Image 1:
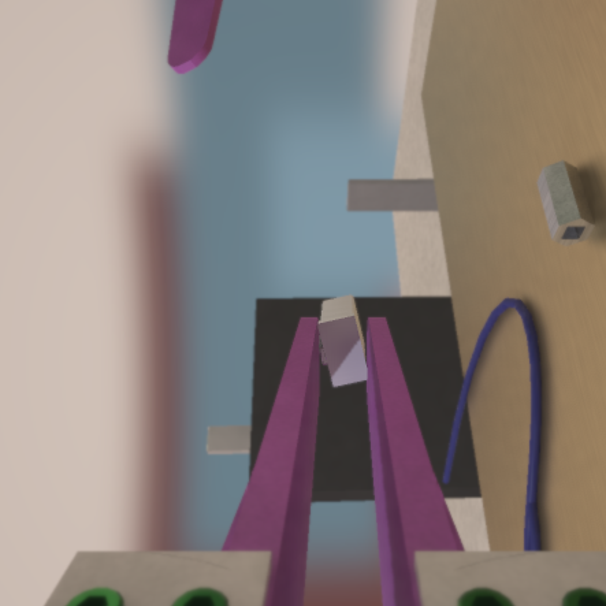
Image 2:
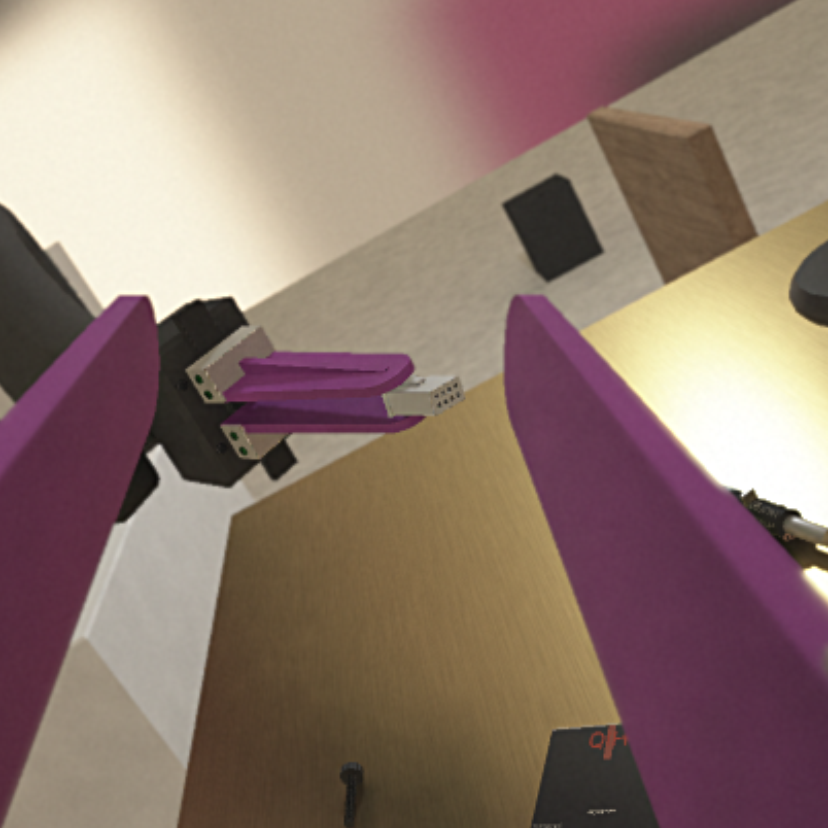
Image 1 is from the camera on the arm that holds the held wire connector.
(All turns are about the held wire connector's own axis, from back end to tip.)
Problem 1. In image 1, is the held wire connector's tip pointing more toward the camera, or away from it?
away
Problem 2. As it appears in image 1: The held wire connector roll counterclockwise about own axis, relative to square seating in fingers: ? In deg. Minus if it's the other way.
13
